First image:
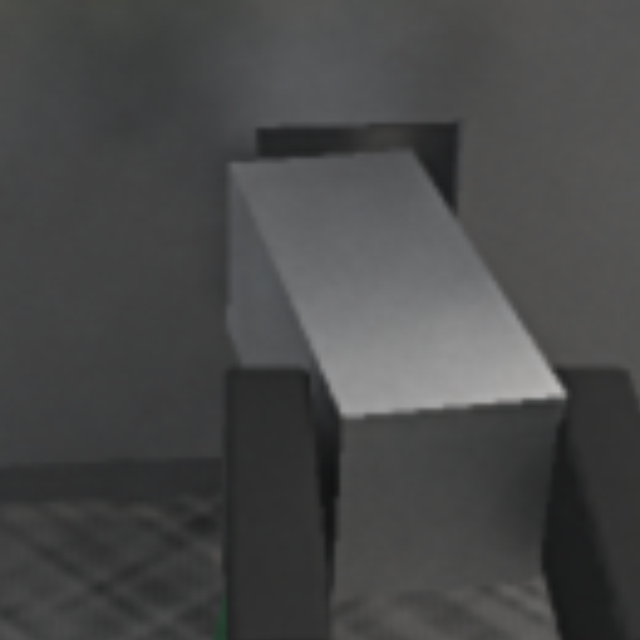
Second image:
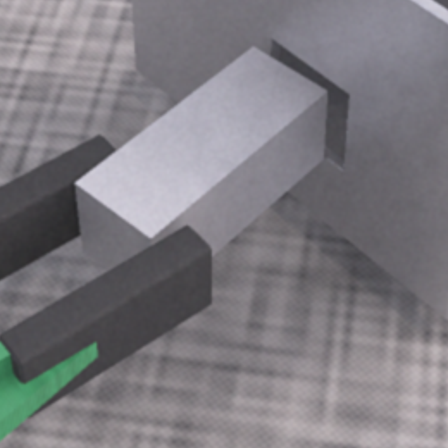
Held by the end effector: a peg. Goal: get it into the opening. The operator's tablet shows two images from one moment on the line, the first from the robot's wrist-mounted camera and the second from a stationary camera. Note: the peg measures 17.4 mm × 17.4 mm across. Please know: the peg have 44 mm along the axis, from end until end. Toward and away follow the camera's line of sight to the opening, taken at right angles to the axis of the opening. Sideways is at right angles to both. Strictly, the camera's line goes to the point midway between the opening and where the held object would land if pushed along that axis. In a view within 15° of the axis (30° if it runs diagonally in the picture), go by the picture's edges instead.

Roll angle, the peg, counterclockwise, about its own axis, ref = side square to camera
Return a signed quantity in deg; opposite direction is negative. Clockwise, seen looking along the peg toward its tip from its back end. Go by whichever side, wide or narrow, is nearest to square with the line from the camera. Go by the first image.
-25

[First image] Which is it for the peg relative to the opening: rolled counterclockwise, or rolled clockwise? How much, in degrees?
0 deg

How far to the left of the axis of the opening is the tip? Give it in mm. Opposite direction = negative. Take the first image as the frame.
4

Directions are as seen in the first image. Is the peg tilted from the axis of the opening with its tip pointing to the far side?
no

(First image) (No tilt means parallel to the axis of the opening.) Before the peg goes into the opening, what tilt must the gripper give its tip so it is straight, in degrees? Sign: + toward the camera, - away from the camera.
-2°

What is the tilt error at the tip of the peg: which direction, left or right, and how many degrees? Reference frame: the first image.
Left, 6°

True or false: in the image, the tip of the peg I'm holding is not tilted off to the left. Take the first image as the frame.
False

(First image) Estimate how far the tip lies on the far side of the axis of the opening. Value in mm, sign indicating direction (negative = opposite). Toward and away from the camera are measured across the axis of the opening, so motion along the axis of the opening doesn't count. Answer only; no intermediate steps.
0

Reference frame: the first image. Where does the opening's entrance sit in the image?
[355, 219]

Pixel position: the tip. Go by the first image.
[317, 239]

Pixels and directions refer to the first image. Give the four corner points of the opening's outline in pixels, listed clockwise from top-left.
[258, 130], [462, 124], [446, 304], [254, 310]

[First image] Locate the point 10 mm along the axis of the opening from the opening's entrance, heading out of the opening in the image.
[370, 268]

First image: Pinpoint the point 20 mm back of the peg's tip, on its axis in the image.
[369, 343]

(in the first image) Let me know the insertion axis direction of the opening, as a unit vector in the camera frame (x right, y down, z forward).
[-0.07, -0.57, 0.82]

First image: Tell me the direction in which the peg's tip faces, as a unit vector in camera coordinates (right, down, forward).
[-0.18, -0.56, 0.81]

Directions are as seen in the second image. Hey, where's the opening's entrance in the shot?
[307, 105]

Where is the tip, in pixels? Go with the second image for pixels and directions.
[288, 103]

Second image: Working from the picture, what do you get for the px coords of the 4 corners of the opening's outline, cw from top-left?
[272, 39], [348, 94], [342, 170], [270, 114]

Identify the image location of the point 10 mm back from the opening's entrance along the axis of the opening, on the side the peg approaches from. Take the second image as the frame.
[267, 132]

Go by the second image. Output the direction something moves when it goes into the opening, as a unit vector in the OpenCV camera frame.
[0.74, -0.43, 0.52]

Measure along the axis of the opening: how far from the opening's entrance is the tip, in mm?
1 mm

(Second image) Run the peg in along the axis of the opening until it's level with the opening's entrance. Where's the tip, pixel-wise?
[292, 100]

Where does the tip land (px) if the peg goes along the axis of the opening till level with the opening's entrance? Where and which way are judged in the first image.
[316, 234]

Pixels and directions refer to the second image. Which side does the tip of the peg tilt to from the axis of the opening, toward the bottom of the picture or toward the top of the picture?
up

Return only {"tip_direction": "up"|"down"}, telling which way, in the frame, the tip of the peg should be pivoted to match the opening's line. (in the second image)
{"tip_direction": "down"}
